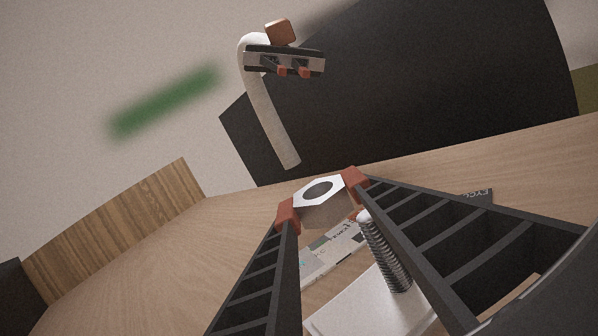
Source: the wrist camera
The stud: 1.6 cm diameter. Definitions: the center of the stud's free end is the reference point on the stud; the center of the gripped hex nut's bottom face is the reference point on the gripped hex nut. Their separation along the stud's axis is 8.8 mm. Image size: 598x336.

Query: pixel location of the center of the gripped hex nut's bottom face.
[328, 212]

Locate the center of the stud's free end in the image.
[369, 213]

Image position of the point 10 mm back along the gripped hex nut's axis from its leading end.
[320, 196]

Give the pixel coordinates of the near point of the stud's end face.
[373, 219]

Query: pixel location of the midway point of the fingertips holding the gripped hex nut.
[319, 191]

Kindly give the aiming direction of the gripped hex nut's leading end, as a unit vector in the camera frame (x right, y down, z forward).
[0.42, 0.86, 0.30]

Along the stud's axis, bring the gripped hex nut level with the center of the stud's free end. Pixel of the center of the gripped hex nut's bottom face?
[335, 226]

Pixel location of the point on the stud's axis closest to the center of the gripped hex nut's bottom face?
[362, 198]

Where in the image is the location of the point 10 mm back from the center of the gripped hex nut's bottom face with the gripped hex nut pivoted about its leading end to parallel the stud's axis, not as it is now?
[319, 195]

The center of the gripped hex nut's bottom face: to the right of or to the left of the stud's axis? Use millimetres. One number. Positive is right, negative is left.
-18.1

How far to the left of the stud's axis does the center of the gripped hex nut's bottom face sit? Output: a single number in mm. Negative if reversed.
+18.1

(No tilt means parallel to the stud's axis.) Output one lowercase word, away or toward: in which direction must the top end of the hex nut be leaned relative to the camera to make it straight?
away

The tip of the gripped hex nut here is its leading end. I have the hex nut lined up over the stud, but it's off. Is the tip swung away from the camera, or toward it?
Away from the camera.

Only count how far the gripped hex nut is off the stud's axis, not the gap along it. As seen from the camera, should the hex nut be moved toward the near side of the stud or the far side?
near

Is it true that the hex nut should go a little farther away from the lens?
No
